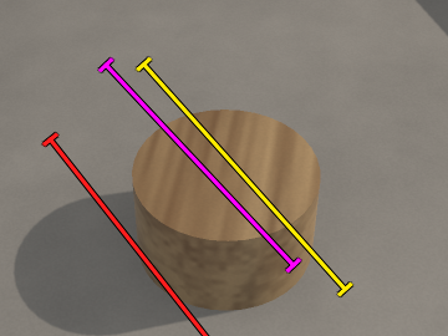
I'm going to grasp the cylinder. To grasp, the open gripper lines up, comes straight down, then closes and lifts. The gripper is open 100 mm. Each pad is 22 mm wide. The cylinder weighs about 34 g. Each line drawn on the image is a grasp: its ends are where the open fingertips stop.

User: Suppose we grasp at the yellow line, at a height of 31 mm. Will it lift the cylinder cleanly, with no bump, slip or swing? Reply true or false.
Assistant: false
